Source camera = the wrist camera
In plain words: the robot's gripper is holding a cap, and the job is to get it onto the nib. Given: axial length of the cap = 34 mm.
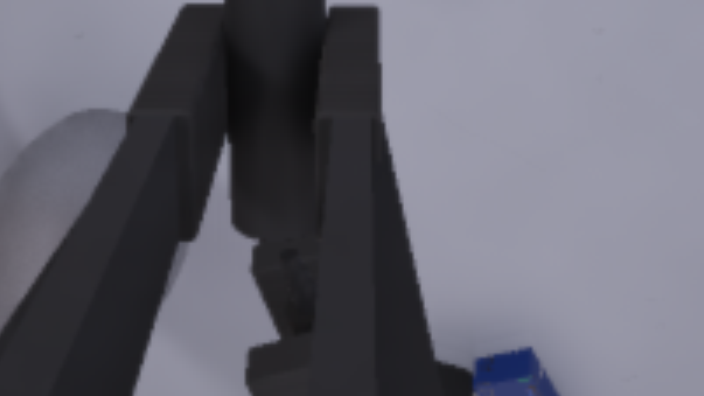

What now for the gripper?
Tilt the cap's tail end 20° left and 9° toward the camera, pivoting on its leading end. Shift the cap 1 mm left and 2 mm toward the camera. Then slide it straight on.
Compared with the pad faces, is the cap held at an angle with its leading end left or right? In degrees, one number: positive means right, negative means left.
0
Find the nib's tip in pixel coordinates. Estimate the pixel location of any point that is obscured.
(288, 254)
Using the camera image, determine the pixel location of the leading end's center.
(278, 220)
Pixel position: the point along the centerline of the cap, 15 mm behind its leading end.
(276, 115)
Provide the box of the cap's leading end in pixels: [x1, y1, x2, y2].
[231, 198, 325, 243]
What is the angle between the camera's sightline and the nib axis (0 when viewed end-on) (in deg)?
50°
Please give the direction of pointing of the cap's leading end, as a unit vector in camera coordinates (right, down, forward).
[-0.01, 0.96, 0.29]
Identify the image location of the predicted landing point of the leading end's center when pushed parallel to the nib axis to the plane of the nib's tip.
(289, 244)
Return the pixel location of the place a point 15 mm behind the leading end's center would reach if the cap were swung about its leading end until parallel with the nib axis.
(241, 133)
